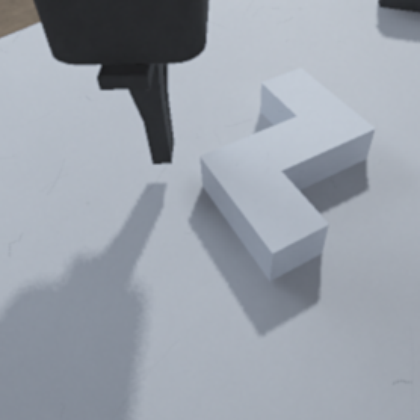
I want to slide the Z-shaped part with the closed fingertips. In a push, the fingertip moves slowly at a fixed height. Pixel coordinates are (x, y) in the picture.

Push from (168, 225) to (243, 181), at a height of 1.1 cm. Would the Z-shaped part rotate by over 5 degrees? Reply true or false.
false
